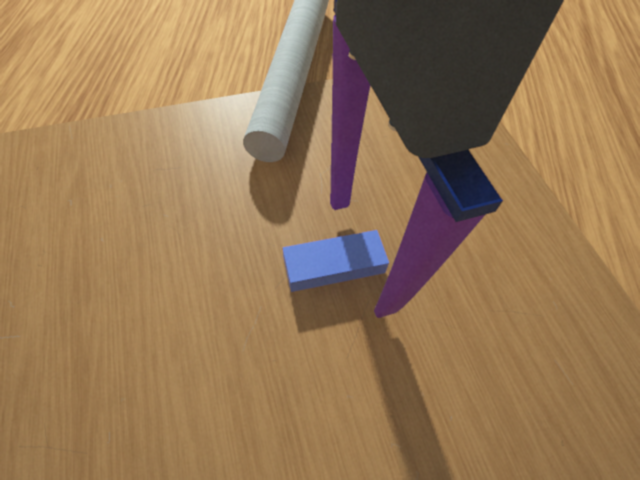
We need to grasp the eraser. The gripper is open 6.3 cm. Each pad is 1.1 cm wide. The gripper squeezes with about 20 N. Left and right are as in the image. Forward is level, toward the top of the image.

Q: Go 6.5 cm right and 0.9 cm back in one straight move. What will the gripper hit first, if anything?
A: Nothing
